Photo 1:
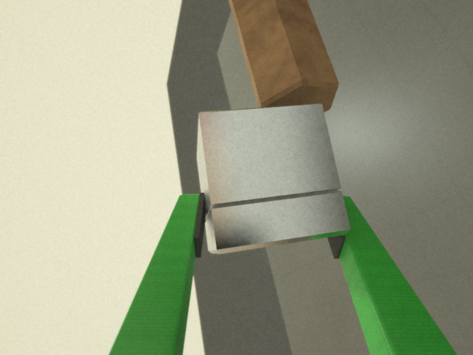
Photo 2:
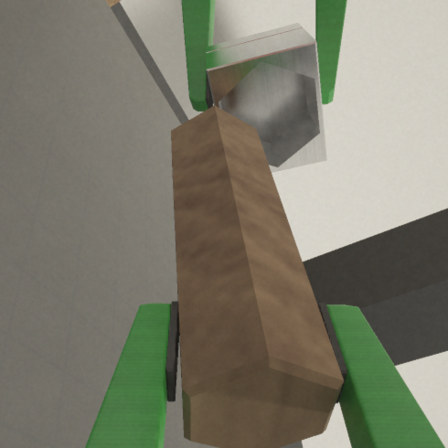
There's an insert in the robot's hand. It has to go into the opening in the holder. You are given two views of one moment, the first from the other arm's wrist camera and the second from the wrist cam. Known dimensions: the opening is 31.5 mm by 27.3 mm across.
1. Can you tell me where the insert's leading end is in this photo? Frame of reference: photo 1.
(298, 108)
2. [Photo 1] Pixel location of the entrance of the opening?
(249, 133)
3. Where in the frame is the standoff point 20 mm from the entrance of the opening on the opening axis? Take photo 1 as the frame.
(239, 72)
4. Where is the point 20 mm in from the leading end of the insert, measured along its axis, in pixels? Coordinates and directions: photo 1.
(282, 57)
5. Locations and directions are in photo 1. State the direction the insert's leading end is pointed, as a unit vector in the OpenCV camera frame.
[0.21, 0.92, -0.32]
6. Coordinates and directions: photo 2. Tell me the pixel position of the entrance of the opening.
(270, 117)
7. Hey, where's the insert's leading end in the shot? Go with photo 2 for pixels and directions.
(212, 150)
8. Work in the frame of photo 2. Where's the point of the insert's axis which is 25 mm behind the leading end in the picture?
(221, 198)
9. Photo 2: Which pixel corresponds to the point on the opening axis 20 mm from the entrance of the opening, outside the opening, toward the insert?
(278, 143)
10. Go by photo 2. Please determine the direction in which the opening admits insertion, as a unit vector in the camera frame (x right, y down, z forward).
[0.01, -0.59, 0.81]
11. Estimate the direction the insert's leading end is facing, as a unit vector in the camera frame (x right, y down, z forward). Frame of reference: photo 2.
[-0.06, -0.67, 0.74]
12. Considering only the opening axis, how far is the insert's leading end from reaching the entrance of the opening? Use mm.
7.9 mm
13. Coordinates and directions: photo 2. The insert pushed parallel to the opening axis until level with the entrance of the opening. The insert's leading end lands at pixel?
(212, 140)
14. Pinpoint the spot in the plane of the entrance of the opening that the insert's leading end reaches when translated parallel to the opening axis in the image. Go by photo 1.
(303, 131)
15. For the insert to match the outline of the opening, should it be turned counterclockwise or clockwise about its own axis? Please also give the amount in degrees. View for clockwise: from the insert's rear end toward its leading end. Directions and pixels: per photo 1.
14° counterclockwise
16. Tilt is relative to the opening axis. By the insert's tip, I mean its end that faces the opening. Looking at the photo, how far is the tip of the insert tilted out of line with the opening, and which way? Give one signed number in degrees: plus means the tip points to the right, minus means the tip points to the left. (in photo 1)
5°
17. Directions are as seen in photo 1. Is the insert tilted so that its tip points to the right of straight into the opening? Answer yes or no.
yes
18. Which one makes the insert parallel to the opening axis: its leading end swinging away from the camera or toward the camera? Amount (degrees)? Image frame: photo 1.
6° away
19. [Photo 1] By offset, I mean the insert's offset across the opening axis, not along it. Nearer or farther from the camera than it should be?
farther
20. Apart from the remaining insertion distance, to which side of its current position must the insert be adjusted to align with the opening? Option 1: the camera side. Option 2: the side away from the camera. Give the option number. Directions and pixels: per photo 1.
1
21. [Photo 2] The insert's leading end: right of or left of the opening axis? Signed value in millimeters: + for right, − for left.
-17.7
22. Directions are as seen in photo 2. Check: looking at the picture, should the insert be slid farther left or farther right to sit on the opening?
Farther right
